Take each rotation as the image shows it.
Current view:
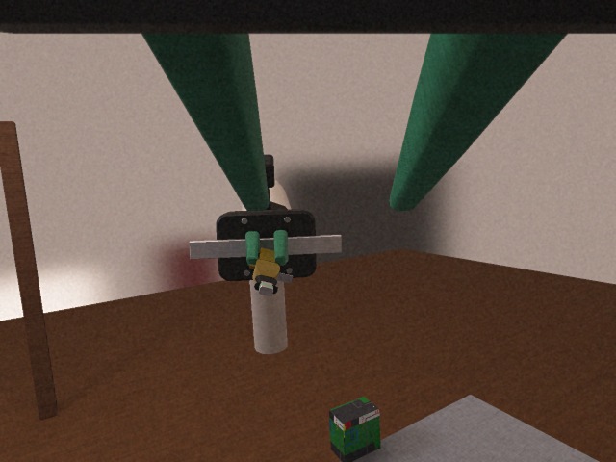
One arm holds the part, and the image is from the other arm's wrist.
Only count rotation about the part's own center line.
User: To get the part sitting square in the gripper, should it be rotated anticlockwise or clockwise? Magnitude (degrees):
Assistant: anticlockwise, 17 deg
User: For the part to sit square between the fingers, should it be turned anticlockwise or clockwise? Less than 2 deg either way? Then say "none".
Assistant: anticlockwise
